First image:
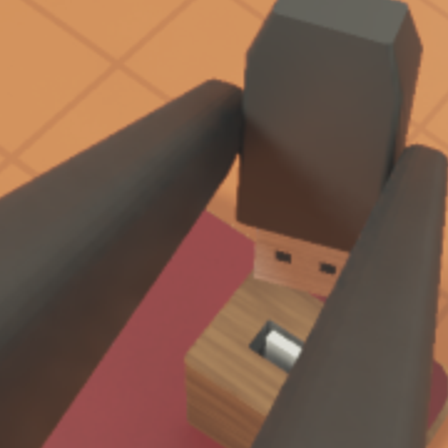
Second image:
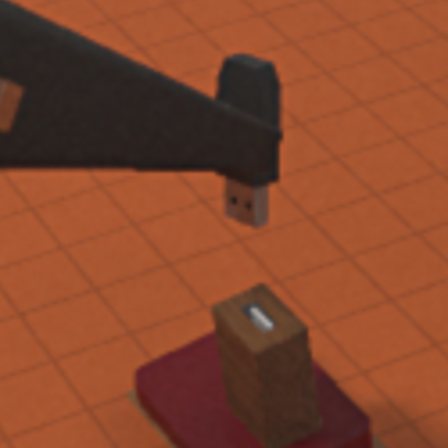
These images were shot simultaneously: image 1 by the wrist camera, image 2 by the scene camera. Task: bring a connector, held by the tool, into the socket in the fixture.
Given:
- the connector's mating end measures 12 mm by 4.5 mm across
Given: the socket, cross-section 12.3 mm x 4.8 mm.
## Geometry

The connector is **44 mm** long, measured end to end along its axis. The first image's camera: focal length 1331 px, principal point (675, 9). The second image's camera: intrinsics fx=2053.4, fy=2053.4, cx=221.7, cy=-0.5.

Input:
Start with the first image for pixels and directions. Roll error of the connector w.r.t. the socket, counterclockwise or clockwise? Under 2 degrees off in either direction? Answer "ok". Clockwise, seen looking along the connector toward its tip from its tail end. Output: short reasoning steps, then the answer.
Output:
Across its tip, its midline runs from (259, 263) to (357, 289)
Matched to the socket, that would run from (266, 253) to (351, 300)
So it's rolled about 16° counterclockwise
=> Counterclockwise
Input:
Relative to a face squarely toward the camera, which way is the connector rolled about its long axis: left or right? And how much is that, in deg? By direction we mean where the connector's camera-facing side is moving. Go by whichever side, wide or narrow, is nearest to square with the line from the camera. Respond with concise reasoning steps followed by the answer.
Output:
Across its tip, its midline runs from (259, 263) to (357, 289)
Square to the camera, that would run from (256, 273) to (359, 280)
So it's rolled about 13° left
=> 13 degrees left
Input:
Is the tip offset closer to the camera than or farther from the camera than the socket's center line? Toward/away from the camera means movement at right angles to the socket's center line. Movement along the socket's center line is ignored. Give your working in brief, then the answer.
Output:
The first image: tip at (308, 276), socket at (294, 357)
The second image: tip at (245, 221), socket at (258, 316)
Let g be the gap along the axis, d the offset away from the first image's camera, and s the offset to the right in the first image
s ≈ -0.4 mm
In the first image it looks 9.3 mm out along the axis: 0.26 g + 0.97 d = 9.3
In the second image it looks 25.1 mm out along the axis: 0.76 g + 0.5 d - 0.42 s = 25.1
Solving: g = 32.2 mm, d = 1.0 mm
=> Farther
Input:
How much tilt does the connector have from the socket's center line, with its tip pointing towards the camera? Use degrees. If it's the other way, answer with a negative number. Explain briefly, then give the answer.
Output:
Tip at (308, 276)
30 mm back along its center line: (329, 106)
If it were straight, that would be at (327, 183)
The difference has a component of 82.2 px farther from the camera
At about 8.98 px/mm, that's 82.2 / 8.98 = 9.2 mm
Its tail end leans asin(9.2 / 30) = 18° that way, so its tip points closer to the camera
=> 18
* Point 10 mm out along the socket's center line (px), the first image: (299, 337)
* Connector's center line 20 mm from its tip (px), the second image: (247, 149)
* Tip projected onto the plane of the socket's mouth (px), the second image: (259, 313)
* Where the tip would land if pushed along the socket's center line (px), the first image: (293, 348)
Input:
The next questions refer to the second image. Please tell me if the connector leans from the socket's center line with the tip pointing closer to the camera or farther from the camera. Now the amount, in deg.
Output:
16 degrees closer
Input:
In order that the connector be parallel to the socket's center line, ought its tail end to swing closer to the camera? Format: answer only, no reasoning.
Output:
Yes
